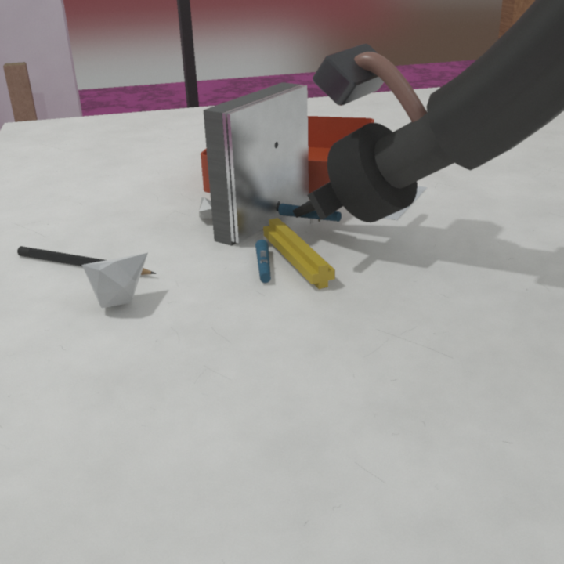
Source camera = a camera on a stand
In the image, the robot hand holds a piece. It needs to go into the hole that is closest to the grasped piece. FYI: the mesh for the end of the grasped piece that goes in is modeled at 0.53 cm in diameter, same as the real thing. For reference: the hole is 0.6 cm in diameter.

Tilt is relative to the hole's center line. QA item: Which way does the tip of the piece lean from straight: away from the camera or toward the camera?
The tip leans 2.3° away from the camera.
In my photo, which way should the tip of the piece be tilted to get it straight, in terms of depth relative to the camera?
Toward the camera
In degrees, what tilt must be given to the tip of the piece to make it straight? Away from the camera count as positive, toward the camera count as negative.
-2.3°
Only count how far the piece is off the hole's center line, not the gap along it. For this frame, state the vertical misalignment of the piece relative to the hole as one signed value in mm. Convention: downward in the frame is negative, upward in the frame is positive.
-4 mm
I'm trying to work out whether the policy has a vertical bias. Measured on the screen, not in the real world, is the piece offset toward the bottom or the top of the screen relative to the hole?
Bottom
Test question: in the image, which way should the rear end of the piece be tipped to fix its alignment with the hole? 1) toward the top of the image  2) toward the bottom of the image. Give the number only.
2
